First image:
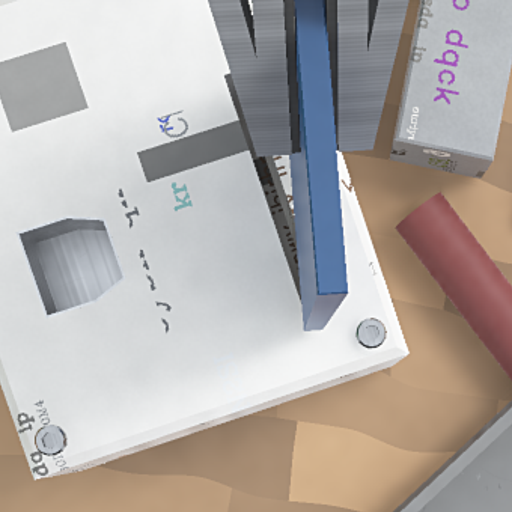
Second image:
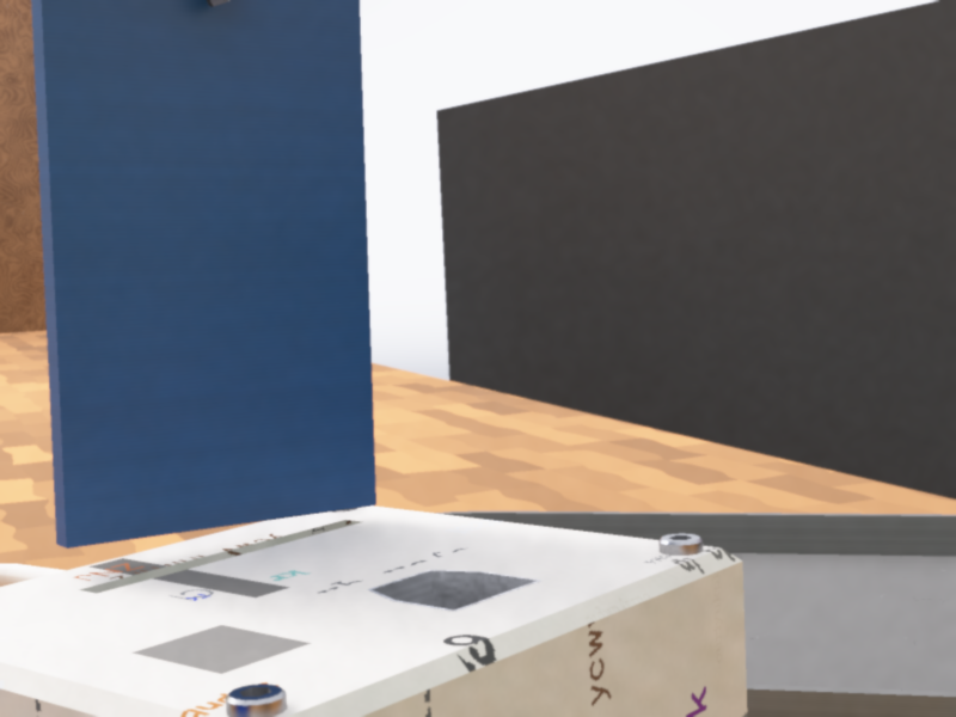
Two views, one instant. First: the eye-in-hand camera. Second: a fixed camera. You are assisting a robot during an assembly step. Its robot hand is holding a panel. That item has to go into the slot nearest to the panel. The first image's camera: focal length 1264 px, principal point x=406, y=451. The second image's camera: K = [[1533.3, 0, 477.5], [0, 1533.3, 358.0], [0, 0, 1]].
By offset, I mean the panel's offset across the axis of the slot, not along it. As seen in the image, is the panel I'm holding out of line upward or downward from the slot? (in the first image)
downward
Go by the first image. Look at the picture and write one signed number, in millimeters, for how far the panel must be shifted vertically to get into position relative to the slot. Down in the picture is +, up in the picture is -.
-1.2 mm
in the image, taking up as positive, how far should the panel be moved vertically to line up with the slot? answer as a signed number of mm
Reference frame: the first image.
+1.2 mm
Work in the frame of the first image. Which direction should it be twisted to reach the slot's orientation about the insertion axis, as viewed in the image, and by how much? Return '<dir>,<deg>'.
counterclockwise,14.0
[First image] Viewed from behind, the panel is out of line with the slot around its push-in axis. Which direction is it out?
Clockwise
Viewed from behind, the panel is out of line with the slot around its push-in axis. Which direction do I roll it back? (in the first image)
Counterclockwise
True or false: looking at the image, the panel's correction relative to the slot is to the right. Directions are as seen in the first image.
False
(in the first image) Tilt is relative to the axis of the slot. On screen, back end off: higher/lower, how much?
Lower, 1.9°
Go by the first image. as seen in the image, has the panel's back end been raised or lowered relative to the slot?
it's been lowered.
